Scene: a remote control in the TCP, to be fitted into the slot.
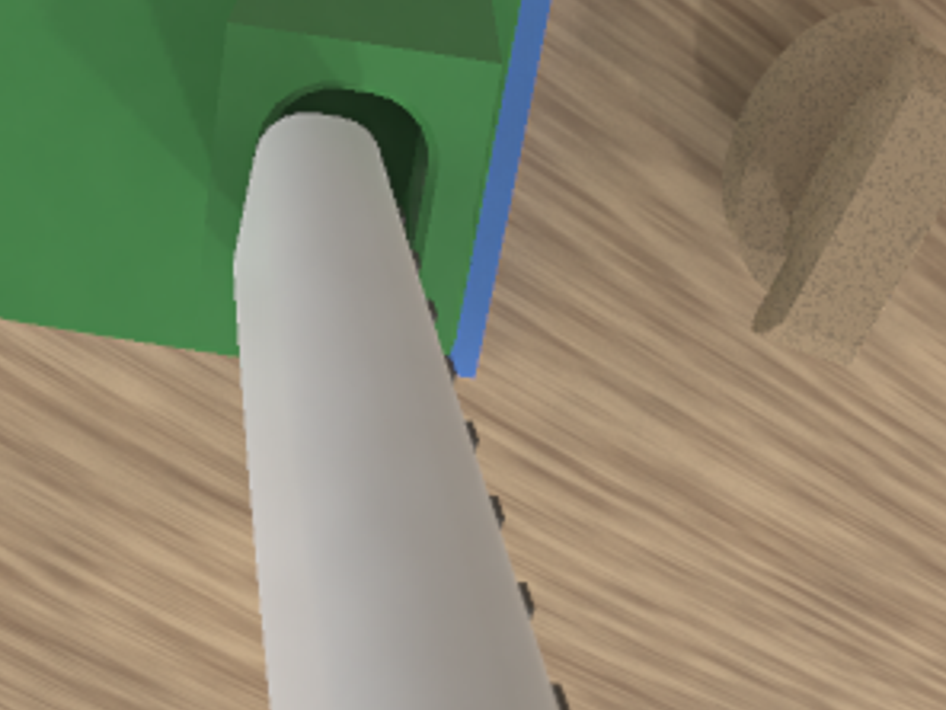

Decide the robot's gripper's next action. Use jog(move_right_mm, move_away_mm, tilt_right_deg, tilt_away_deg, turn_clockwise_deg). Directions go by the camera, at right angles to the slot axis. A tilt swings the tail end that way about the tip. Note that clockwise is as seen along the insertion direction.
jog(4.6, 1.1, -9, 1, -4)
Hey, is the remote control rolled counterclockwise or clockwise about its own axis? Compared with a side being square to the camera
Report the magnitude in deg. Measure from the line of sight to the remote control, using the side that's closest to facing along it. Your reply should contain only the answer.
Clockwise, 20°
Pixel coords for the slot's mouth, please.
(339, 211)
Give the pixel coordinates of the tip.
(305, 214)
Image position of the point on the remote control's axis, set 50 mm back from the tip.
(342, 418)
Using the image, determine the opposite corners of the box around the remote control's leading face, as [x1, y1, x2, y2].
[238, 115, 375, 306]
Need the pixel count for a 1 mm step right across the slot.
7.1
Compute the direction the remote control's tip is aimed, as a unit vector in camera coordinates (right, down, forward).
[-0.18, -0.38, 0.91]
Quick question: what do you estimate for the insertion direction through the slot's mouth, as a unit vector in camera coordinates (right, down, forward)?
[-0.03, -0.38, 0.93]
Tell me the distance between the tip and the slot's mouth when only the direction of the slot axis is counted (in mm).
4.8 mm
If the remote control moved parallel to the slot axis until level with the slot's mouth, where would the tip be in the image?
(308, 199)
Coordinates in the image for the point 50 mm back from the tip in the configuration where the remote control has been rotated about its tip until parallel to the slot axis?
(270, 415)
